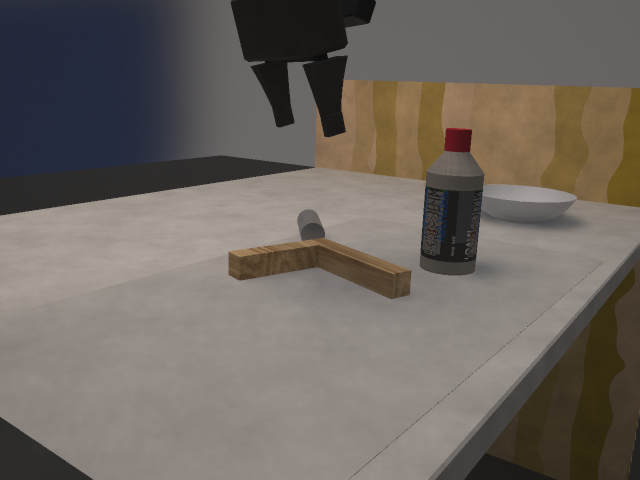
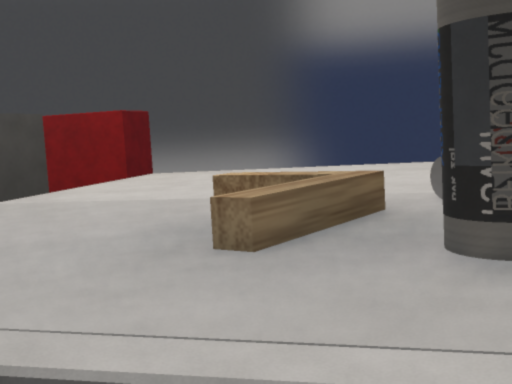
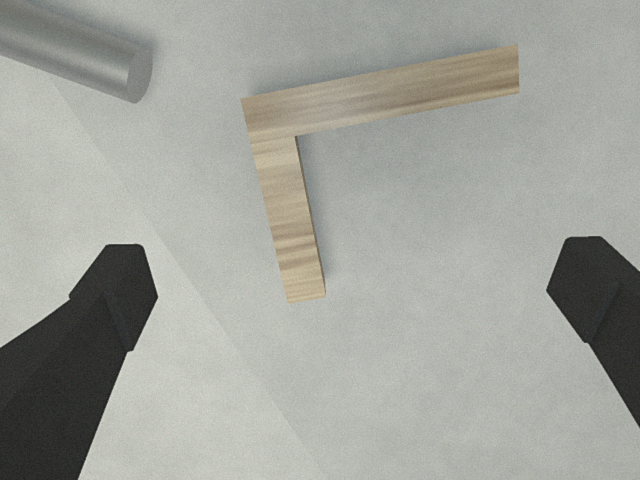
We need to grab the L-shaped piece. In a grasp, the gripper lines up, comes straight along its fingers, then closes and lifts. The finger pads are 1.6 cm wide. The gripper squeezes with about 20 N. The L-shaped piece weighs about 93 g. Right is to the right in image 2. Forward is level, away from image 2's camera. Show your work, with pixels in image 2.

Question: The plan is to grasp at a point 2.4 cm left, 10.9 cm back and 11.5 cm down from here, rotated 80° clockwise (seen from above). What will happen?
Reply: Open fingertips: (152, 168) and (339, 165)
Their height above the table: 3.9 cm
Way in: clear.
Between the pads: nothing. They close 1.2 cm short of it.
Answer: The fingers miss it, and close on air.
